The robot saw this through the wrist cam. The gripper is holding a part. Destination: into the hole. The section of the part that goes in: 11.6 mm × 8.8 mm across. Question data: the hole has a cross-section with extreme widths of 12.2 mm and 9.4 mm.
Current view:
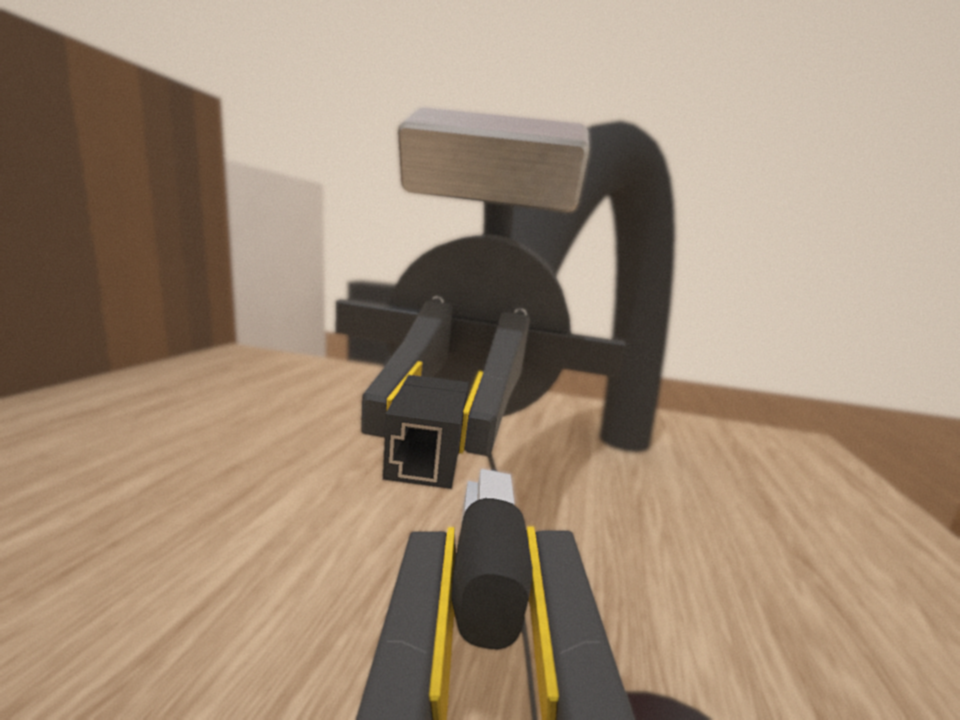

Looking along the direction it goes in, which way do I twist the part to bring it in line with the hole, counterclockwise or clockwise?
Twist it 4° counterclockwise.
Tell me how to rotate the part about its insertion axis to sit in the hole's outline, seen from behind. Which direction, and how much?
Counterclockwise, 4 degrees
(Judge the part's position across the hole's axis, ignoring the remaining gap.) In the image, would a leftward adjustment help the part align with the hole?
Yes
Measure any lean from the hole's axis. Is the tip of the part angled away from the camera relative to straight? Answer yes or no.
yes
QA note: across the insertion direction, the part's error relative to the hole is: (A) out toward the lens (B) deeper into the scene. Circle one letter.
B
